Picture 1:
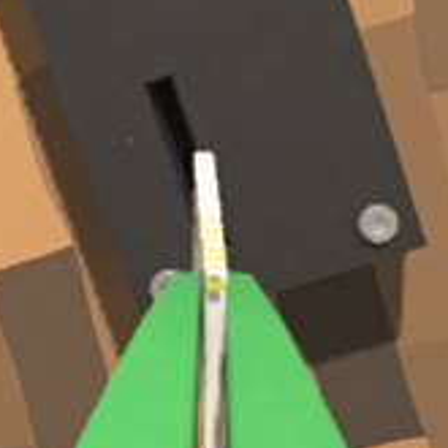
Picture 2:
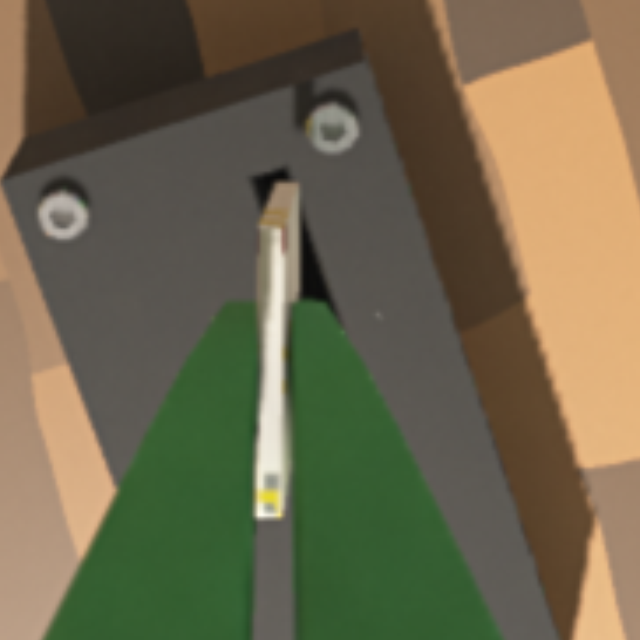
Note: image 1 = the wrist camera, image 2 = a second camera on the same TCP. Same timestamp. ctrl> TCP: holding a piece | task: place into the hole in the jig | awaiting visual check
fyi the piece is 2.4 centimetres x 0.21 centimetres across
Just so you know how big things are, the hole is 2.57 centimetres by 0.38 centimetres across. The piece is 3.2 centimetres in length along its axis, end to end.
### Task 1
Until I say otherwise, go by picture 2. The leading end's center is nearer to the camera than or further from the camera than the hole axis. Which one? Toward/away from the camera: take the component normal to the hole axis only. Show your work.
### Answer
Picture 2: leading end at [287, 304], hole at [306, 281]
Picture 1: leading end at [202, 240], hole at [187, 167]
Let g be the gap along the axis, d the offset away from picture 2's camera, and s the offset to the right in picture 2
s ≈ -2.1 mm
In picture 2 it looks 2.2 mm out along the axis: 0.31 g + 0.95 d + 0.02 s = 2.2
In picture 1 it looks 9.0 mm out along the axis: 0.25 g - 0.96 d + 0.1 s = 9.0
Solving: g = 20.4 mm, d = -4.3 mm
Answer: nearer
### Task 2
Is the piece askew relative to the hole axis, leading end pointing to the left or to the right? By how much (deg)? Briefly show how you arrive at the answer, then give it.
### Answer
Leading end at [287, 304]
30 mm back along its center line: [271, 367]
If it were straight, that would be at [288, 420]
The difference has a component of 15.6 px to the left
At about 12.15 px/mm, that's 15.6 / 12.15 = 1.3 mm
Its tail end leans asin(1.3 / 30) = 2° that way, so its leading end points to the right
Answer: right, 2°
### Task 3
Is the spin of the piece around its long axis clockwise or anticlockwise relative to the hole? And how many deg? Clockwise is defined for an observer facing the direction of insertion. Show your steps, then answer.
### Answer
Across its leading end, its midline runs from [276, 304] to [297, 305]
Matched to the hole, that would run from [276, 308] to [297, 301]
So it's rolled about 19° clockwise
Answer: clockwise, 19°
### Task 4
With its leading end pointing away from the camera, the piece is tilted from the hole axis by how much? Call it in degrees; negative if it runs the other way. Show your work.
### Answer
If it were straight, the piece would be seen about 18° from end-on
It's seen about 10° from end-on
Its tail end leans 18 - 10 = 8° nearer to the camera, so its leading end points further from the camera
Answer: 8
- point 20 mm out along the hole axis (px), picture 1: [185, 207]
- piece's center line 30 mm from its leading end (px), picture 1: [214, 362]
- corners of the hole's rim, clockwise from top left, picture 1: [144, 85], [170, 77], [230, 247], [204, 255]
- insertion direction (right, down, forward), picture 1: [0.07, -0.23, 0.97]
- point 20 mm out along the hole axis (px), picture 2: [309, 343]
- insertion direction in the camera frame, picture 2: [0.07, -0.23, 0.97]
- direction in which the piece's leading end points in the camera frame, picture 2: [0.12, -0.08, 0.99]
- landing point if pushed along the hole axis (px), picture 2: [286, 244]
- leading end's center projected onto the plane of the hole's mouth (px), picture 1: [204, 197]
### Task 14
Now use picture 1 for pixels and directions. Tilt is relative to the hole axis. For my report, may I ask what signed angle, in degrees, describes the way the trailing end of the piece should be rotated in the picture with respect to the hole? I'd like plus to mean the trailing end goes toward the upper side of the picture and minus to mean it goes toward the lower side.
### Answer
+9°
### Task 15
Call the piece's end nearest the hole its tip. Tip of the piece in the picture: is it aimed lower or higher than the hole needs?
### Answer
higher
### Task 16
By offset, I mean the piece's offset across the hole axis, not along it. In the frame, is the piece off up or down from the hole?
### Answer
down
